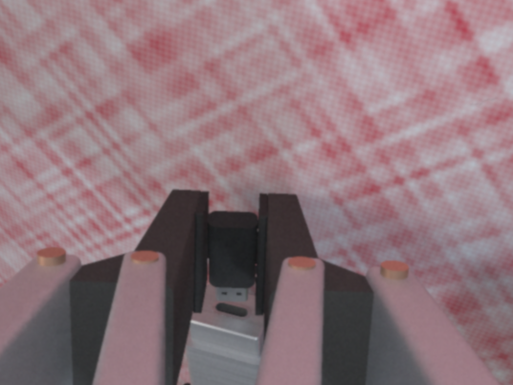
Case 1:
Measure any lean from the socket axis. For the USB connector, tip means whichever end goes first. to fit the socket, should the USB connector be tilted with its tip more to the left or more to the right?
right

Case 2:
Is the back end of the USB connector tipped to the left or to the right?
right

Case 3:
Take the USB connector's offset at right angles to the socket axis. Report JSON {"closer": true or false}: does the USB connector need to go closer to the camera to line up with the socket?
{"closer": true}

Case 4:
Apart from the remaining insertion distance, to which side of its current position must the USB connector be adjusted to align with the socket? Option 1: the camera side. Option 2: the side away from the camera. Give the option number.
1

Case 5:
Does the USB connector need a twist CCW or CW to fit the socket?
It needs an 18° twist CW.

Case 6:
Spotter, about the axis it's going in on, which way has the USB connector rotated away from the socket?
Counterclockwise

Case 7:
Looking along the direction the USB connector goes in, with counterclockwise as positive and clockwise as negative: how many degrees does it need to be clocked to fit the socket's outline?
-18°
